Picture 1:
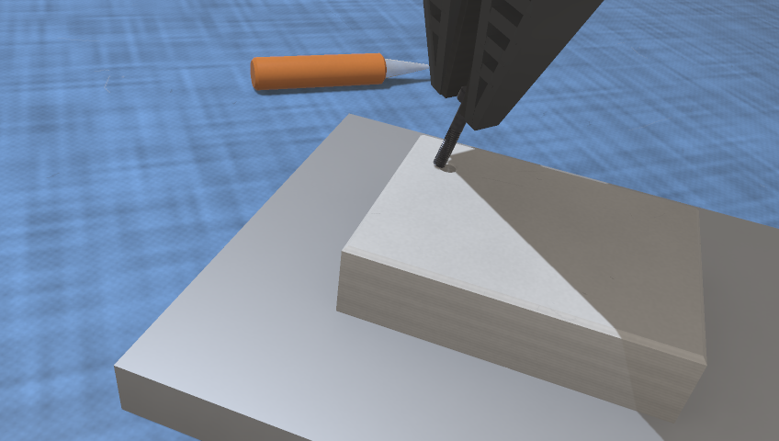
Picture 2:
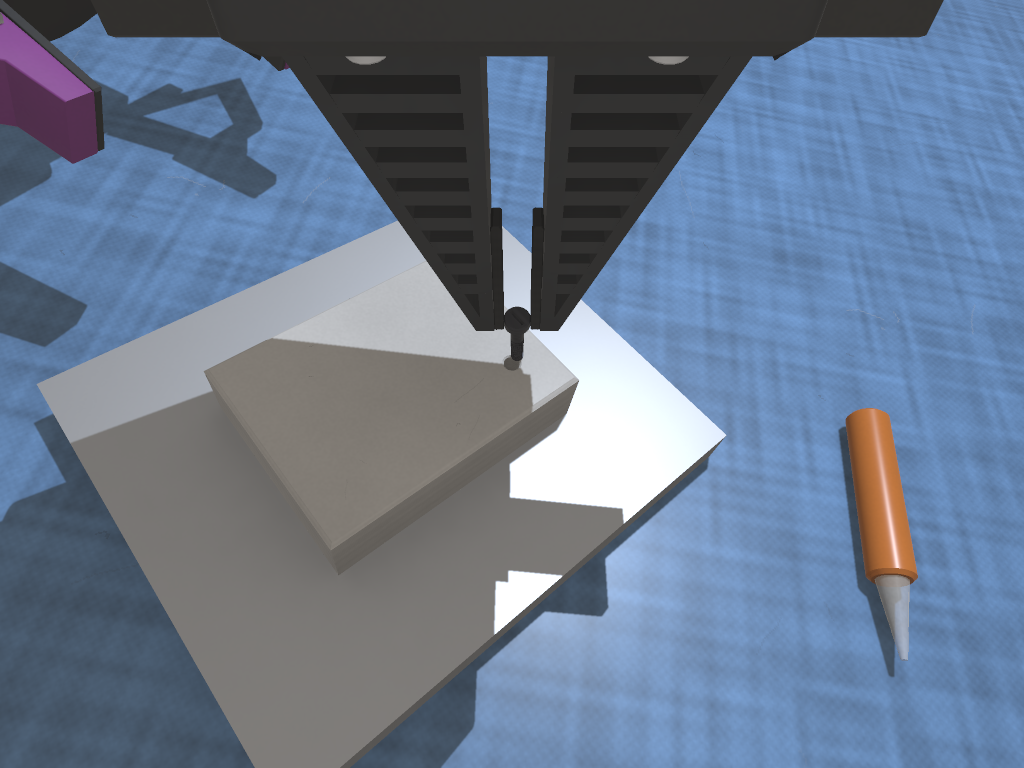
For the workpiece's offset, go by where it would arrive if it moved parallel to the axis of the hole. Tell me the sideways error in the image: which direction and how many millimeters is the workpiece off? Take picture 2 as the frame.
Right, 0.8 mm

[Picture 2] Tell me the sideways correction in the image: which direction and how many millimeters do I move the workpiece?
Left, 0.8 mm

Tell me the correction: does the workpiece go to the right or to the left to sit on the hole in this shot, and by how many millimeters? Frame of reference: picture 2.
To the left, 0.8 millimeters

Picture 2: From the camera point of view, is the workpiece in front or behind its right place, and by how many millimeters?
Behind, 2.0 mm

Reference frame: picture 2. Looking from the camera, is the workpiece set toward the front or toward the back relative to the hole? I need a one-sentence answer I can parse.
It is set toward the back.

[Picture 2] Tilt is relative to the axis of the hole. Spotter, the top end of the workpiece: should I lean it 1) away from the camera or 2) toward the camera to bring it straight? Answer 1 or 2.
1

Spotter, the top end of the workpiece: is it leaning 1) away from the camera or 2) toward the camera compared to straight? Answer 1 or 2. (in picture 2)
2

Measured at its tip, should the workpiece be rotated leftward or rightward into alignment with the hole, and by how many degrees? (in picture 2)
Leftward, 5°

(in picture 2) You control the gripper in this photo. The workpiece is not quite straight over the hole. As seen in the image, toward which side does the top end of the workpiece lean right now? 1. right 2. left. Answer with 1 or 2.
2
